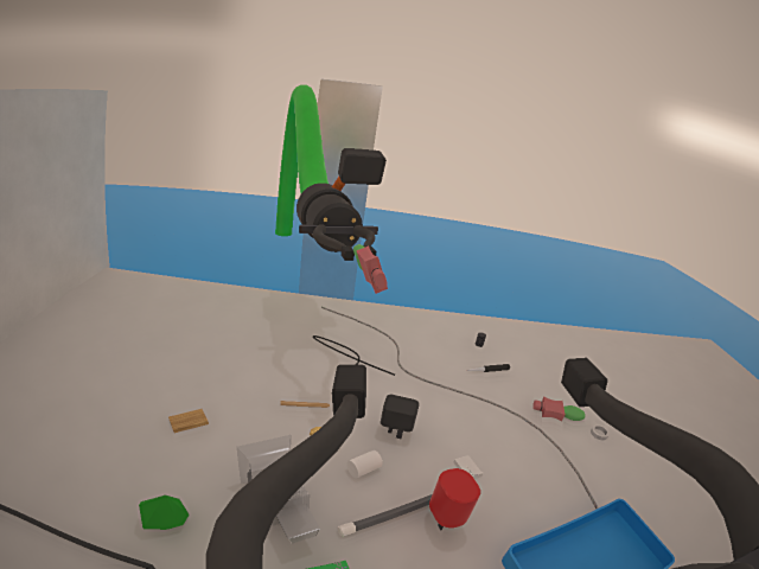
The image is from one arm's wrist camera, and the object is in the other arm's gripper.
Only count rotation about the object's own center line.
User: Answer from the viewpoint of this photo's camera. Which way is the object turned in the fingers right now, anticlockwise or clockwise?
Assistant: Anticlockwise
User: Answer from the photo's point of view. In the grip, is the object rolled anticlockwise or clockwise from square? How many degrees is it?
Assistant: 23 degrees anticlockwise
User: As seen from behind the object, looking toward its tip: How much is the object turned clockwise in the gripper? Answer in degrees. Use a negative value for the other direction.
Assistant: 23
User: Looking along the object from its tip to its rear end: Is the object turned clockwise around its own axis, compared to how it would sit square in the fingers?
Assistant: No
